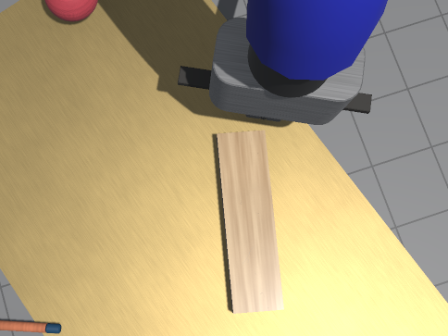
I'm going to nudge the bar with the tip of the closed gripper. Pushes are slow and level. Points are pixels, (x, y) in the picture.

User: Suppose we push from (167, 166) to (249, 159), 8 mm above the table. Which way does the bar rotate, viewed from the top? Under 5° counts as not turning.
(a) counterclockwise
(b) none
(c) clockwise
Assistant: c
